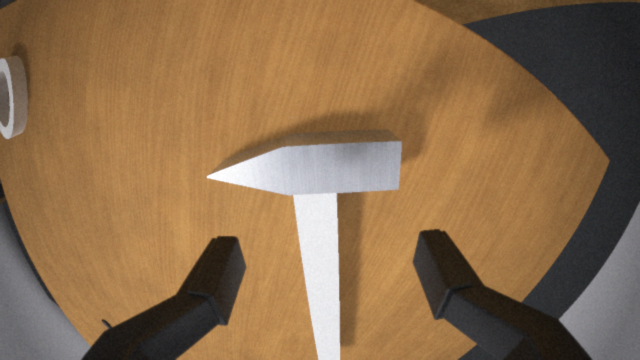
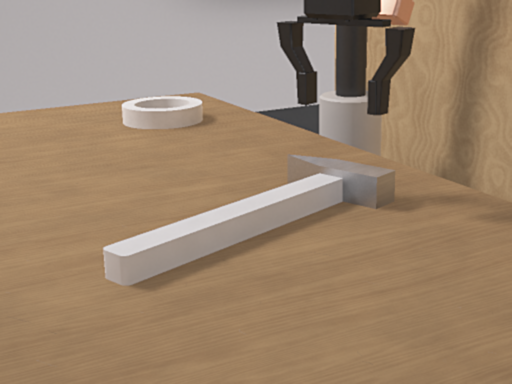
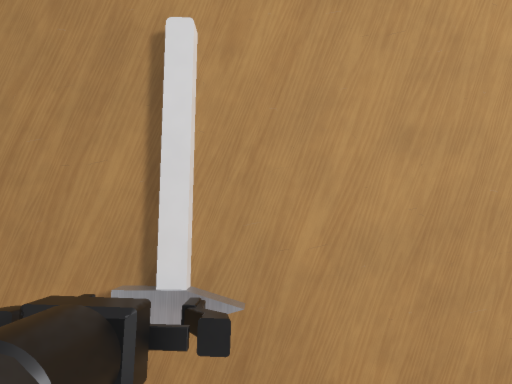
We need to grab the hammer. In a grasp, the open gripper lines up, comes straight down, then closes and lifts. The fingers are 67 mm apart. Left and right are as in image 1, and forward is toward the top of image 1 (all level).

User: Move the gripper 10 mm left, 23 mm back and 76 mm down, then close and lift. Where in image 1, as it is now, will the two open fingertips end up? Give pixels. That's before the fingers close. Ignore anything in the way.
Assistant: (263, 204) and (359, 202)

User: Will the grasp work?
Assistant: Yes.

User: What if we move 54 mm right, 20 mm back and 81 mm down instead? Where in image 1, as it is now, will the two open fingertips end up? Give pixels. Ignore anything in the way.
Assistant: (355, 198) and (441, 194)

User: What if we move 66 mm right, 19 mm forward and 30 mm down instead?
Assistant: (398, 177) and (509, 174)

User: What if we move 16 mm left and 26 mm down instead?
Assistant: (225, 216) and (365, 213)

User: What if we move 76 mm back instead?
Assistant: (269, 343) and (382, 341)

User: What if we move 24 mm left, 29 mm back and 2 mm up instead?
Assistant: (208, 296) and (350, 301)

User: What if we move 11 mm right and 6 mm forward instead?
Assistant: (267, 242) and (443, 233)
